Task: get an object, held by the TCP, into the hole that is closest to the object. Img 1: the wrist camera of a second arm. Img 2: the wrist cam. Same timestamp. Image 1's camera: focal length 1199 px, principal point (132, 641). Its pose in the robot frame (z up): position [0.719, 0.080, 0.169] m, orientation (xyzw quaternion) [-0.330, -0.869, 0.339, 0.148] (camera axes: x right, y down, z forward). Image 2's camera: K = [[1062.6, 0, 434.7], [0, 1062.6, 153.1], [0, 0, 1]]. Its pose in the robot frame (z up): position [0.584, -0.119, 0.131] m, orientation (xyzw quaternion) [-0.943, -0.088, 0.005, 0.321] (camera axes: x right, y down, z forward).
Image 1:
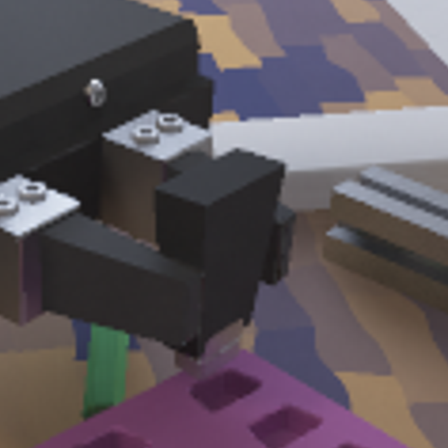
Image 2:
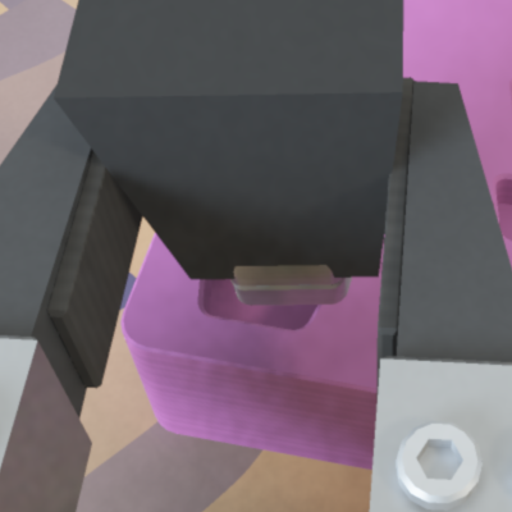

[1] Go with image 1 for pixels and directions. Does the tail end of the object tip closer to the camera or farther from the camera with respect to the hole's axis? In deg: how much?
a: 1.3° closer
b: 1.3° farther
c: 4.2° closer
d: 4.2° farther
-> d
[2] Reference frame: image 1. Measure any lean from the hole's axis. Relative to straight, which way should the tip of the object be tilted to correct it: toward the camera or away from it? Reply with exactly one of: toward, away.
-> away
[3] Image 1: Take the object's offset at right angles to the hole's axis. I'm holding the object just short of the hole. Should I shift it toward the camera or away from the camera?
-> I should shift it away from the camera.
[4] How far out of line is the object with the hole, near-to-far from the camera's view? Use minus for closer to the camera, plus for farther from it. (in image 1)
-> -2.4 mm
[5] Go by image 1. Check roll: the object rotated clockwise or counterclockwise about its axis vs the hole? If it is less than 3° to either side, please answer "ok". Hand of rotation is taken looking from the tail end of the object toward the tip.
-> counterclockwise
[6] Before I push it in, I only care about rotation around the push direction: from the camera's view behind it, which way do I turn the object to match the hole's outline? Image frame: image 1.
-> Clockwise
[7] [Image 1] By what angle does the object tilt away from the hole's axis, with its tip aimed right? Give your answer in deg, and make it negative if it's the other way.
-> -0.2
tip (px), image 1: (204, 361)
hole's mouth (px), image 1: (223, 388)
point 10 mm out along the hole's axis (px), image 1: (227, 346)
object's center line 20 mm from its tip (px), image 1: (213, 268)
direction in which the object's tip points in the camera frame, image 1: [-0.04, 0.74, 0.68]
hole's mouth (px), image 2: (262, 286)
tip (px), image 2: (294, 271)
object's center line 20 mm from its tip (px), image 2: (268, 167)
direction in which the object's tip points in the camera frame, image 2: [0.02, 0.58, 0.82]
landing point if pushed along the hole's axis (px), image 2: (298, 306)
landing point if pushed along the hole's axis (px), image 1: (201, 392)
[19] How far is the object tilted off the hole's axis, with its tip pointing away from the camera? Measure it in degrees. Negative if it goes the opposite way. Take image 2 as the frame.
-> 1.3
